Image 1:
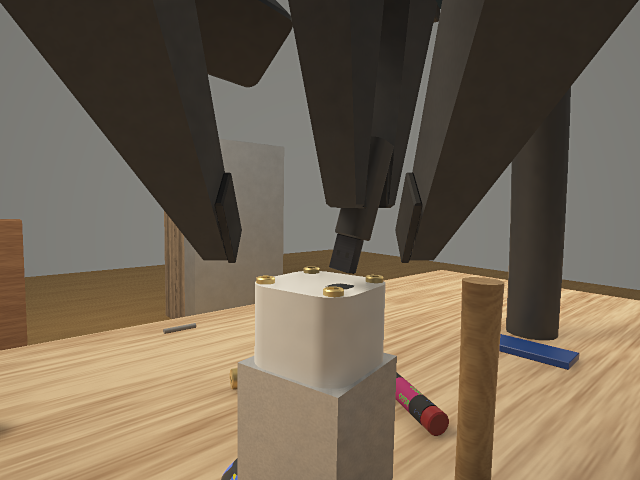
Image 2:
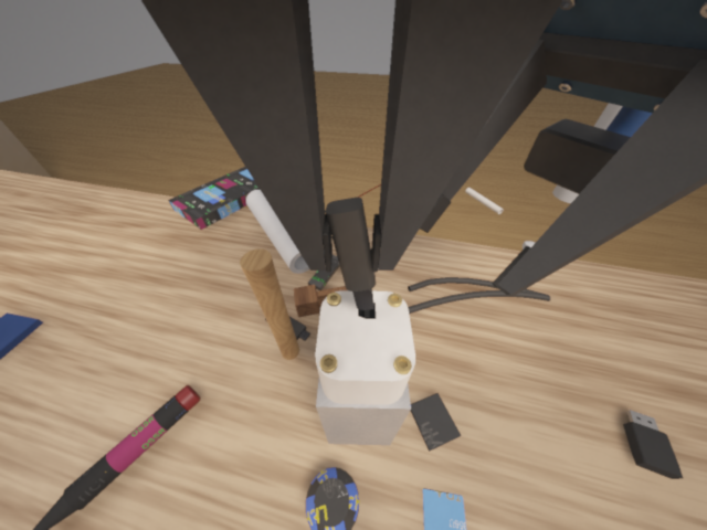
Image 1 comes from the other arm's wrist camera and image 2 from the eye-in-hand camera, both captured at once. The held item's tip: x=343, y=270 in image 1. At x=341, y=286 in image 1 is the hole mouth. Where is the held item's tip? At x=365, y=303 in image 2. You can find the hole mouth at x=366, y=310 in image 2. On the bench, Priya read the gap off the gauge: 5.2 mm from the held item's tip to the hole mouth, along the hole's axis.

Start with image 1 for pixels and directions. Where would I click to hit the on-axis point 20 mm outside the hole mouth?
x=342, y=228

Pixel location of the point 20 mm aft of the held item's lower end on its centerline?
x=358, y=214

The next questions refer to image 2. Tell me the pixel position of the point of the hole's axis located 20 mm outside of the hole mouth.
x=369, y=281

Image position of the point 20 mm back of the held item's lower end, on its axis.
x=357, y=266

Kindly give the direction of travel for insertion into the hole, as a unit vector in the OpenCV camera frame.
[0.00, 0.71, 0.71]

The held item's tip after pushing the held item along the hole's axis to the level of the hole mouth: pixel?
x=364, y=309

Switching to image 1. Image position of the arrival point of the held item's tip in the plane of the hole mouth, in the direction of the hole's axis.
x=343, y=285

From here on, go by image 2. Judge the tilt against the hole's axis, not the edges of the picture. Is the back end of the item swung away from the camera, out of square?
Yes

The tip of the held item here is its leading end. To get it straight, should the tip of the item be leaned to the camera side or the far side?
Lean it 8° to the far side.

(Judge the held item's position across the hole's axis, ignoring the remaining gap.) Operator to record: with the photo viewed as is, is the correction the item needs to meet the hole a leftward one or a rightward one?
Rightward

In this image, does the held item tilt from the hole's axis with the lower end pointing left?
no

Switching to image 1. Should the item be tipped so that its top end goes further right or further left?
left
